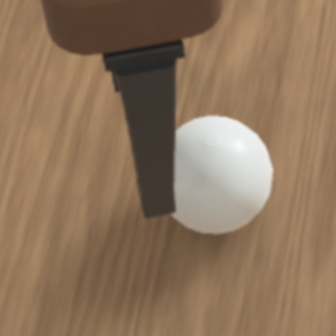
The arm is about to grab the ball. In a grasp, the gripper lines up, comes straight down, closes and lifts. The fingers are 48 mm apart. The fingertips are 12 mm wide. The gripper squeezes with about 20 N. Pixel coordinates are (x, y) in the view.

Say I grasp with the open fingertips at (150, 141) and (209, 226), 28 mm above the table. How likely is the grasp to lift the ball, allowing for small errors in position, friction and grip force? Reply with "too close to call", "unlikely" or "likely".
too close to call
